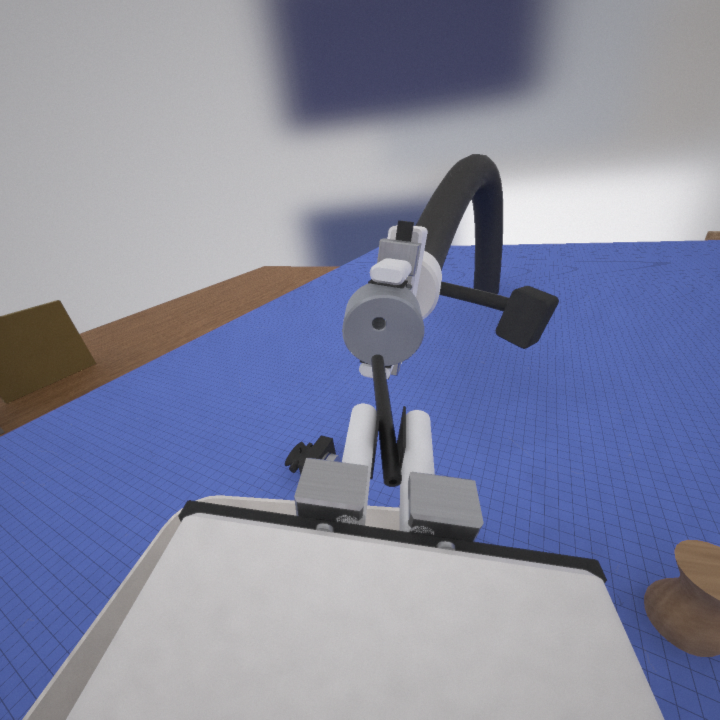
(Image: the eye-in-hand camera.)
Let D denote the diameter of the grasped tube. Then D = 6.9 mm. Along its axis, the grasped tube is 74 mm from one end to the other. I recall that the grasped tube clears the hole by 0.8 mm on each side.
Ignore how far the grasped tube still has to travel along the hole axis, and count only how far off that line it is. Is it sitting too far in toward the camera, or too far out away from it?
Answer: Too far out away from it
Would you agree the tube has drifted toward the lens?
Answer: No
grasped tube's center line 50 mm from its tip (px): [386, 430]
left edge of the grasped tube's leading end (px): [371, 359]
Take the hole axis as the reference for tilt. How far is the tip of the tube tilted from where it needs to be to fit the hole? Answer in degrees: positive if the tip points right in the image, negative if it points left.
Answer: -5°
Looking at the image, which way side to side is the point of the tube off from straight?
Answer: Left
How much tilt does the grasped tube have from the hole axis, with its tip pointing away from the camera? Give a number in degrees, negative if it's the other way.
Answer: -2
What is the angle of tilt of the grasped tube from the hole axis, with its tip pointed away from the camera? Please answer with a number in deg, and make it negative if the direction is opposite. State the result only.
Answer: -2
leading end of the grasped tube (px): [377, 359]
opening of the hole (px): [378, 324]
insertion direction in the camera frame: [0.05, -0.57, 0.82]
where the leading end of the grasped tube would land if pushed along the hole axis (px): [377, 333]
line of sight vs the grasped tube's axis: 37°
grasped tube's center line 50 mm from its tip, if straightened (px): [376, 427]
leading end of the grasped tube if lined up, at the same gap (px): [378, 349]
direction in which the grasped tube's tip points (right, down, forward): [-0.03, -0.60, 0.80]
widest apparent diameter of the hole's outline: 14 px
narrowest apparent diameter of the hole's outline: 12 px
